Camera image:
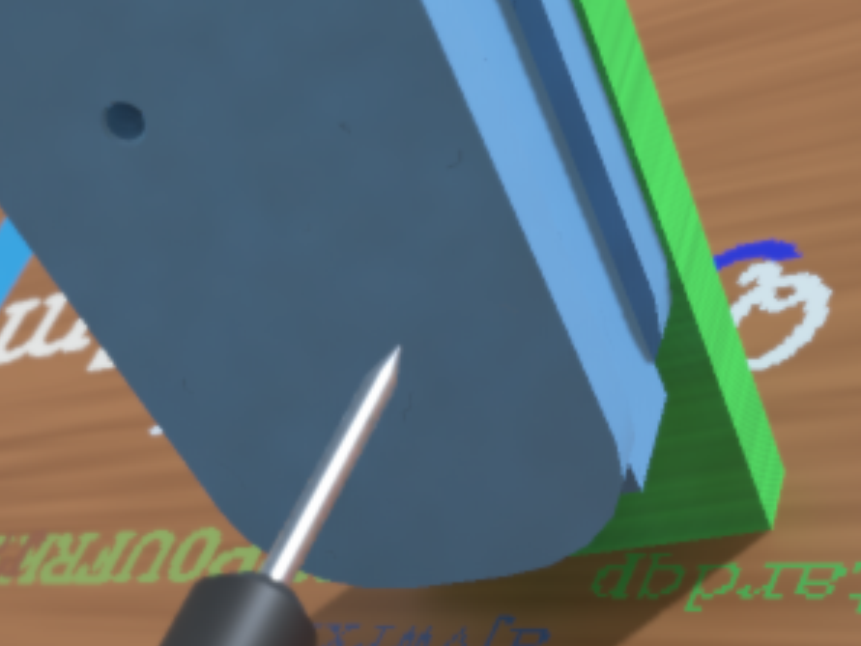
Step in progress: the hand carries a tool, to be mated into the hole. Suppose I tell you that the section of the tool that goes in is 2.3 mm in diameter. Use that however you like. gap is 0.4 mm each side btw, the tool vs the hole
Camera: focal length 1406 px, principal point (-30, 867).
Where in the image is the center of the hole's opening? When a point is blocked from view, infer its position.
(123, 124)
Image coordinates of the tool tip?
(399, 347)
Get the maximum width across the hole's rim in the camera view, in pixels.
42 px
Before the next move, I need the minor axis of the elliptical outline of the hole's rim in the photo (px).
34 px
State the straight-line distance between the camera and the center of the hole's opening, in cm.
12.0 cm
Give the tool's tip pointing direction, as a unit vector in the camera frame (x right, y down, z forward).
[0.48, -0.83, 0.29]
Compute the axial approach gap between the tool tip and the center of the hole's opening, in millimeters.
10.3 mm
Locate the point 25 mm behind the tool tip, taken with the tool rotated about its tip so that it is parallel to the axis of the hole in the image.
(300, 624)
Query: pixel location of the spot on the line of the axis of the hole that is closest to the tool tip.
(76, 220)
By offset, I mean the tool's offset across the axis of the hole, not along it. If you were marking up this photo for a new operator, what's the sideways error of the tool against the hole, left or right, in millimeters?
Right, 25.0 mm
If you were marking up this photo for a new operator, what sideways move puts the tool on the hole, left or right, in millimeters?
Left, 25.0 mm
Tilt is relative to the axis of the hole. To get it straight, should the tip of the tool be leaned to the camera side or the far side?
Lean it 4° to the far side.
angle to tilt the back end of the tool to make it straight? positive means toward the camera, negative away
+4°
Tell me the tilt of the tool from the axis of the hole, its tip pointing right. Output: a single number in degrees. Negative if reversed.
7
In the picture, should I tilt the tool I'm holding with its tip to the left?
Yes
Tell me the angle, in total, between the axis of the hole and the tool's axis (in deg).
8°
